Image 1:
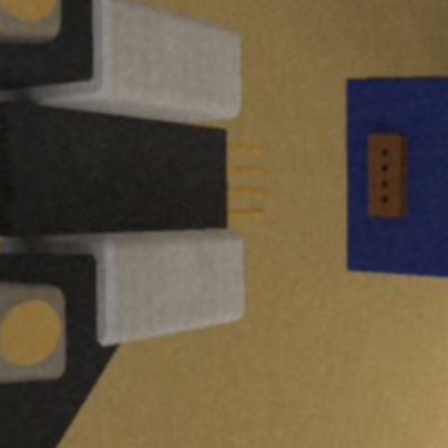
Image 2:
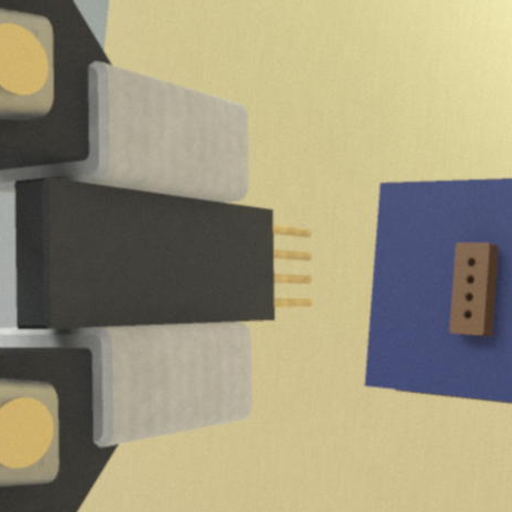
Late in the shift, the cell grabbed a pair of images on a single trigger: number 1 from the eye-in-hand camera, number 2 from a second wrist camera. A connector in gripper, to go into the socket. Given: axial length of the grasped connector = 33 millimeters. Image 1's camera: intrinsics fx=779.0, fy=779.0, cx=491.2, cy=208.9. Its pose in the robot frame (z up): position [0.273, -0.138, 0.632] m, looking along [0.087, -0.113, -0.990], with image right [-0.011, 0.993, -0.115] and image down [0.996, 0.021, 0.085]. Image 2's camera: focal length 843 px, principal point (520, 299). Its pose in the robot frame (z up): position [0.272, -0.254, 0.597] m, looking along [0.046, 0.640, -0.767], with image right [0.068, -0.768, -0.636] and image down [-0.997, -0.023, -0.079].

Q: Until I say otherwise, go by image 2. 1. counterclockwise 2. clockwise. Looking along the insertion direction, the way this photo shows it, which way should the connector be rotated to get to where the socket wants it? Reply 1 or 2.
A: 2
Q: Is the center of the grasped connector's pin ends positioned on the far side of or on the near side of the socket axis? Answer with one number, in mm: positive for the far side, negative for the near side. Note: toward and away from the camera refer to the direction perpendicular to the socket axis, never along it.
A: 0.0
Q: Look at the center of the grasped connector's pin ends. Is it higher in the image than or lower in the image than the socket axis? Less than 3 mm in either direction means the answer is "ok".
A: ok
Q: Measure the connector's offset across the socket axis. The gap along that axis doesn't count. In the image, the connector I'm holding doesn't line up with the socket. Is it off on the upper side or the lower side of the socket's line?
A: lower
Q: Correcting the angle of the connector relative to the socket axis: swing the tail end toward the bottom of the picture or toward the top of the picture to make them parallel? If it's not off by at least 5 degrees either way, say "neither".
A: neither
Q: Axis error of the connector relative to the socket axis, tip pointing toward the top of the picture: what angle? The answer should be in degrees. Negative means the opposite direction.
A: 4
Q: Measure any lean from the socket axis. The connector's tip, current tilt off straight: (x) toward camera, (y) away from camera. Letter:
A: y
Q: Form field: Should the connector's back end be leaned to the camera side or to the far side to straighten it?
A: The back end should be leaned 5° to the far side.
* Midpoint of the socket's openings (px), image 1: (383, 175)
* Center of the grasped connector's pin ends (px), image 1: (261, 181)
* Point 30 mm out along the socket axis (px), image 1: (278, 184)
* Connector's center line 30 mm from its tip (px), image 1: (30, 170)
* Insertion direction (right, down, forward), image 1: [0.31, -0.08, 0.95]
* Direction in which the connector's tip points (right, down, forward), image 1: [0.39, 0.00, 0.92]
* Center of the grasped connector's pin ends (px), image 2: (308, 267)
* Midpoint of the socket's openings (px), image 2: (469, 288)
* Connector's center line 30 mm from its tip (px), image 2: (66, 255)
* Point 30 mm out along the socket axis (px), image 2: (331, 265)
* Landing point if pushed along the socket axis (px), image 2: (468, 292)
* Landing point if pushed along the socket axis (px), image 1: (384, 171)
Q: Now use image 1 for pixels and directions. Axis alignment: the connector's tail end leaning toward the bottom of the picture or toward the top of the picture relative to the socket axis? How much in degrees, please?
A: Up, 5 degrees
